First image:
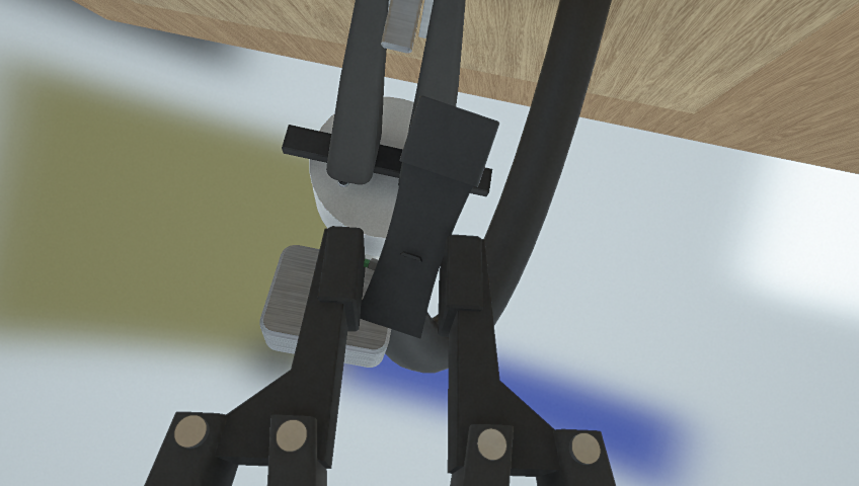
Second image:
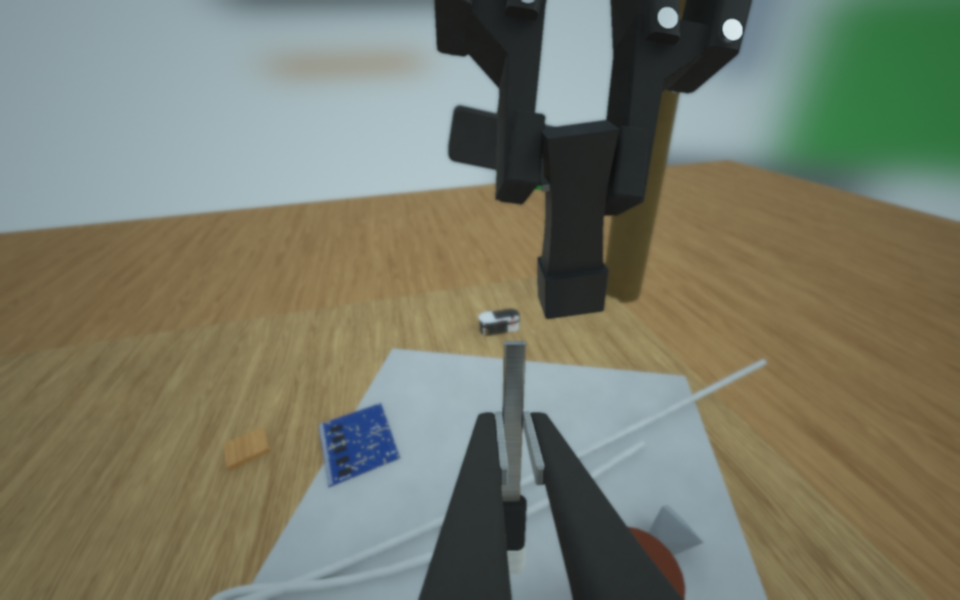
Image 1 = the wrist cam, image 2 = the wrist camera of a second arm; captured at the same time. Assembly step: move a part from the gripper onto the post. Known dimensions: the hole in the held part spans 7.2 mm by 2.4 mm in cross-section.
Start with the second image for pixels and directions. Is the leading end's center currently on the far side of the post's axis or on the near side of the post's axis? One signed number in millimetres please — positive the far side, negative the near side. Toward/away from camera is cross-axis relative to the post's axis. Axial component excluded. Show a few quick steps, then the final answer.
The second image: leading end at [569, 303], post at [515, 341]
The first image: leading end at [459, 111], post at [396, 49]
Let g be the gap along the axis, d the offset away from the second image's camera, and s the offset to the right in the second image
s ≈ 14.9 mm
In the second image it looks 11.4 mm out along the axis: 0.91 g + 0.41 d - 0.03 s = 11.4
In the first image it looks 8.3 mm out along the axis: 0.86 g - 0.51 d + 0.05 s = 8.3
Solving: g = 11.2 mm, d = 4.1 mm
=> 4.1
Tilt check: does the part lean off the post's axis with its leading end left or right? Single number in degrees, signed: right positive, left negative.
3
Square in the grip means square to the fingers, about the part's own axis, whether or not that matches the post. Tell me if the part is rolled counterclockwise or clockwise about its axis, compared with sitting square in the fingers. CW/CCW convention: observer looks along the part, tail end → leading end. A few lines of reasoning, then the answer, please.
Across its leading end, its midline runs from [541, 307] to [598, 299]
Square in the fingers, that would run from [540, 305] to [598, 300]
So it's rolled about 5° counterclockwise
=> counterclockwise
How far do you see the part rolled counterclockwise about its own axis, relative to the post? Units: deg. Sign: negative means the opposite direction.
4
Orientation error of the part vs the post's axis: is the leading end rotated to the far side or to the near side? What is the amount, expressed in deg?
far side, 21 degrees
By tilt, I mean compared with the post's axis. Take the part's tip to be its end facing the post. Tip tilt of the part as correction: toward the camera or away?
As correction, the tip should be tilted 21° toward the camera.
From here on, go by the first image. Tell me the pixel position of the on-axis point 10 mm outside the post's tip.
[386, 93]
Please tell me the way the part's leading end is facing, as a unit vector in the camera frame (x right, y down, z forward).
[0.31, -0.94, -0.15]
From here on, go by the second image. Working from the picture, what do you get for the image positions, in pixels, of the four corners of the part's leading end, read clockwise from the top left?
[536, 294], [591, 287], [605, 312], [545, 320]
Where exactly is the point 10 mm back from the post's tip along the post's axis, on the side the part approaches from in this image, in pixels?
[516, 308]
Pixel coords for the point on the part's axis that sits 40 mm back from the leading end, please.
[576, 162]
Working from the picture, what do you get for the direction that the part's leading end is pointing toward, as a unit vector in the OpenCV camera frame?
[0.10, 0.77, 0.62]
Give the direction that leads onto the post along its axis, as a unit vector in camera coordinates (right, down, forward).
[0.00, 0.95, 0.32]
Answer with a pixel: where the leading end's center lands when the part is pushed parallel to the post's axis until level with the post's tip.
[566, 339]
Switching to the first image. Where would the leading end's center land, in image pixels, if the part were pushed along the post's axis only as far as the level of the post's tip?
[468, 62]
